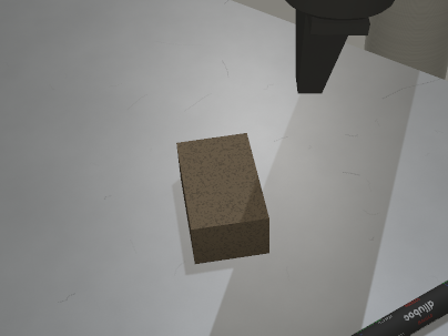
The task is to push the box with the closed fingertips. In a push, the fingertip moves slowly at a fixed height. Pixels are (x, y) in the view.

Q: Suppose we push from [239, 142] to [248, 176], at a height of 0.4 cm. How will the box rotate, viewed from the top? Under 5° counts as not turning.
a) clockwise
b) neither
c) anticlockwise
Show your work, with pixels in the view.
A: In the view, it goes mostly down.
The center of mass is at [221, 196]. Projected to the push's height, it's at [222, 209].
The push's line passes right of the center of mass.
Pushing down, right of the center of mass, turns it clockwise.
Answer: a
